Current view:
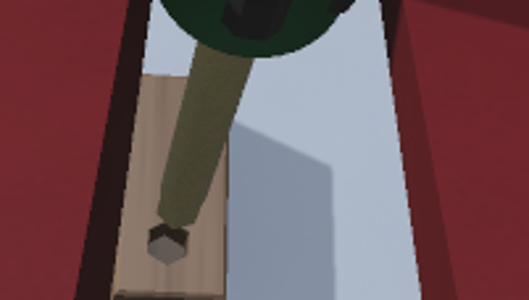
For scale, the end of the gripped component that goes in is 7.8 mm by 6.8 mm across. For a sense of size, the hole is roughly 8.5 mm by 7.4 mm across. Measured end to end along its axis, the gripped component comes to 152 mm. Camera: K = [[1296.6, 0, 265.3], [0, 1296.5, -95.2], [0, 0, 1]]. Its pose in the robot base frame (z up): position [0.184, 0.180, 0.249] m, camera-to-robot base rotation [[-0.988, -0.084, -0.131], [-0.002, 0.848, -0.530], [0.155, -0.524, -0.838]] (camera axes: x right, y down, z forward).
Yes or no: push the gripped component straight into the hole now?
No. Roll the gripped component 12° counterclockwise, as seen from its back end. Then guide it straight in.
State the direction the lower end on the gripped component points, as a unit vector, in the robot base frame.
[0.00, 0.00, -1.00]
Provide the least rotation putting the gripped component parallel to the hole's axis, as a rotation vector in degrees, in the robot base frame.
[0, 0, 0]
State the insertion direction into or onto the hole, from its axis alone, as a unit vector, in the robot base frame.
[0.00, 0.00, -1.00]
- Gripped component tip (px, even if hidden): [178, 208]
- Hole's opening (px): [168, 242]
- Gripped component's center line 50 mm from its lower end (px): [214, 89]
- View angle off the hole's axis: 18°
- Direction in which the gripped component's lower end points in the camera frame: [-0.16, 0.52, 0.84]
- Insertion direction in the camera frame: [-0.16, 0.52, 0.84]
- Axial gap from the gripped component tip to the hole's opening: 17.8 mm
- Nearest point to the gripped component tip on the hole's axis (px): [178, 210]
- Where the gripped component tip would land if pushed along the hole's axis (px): [168, 240]
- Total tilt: 0°
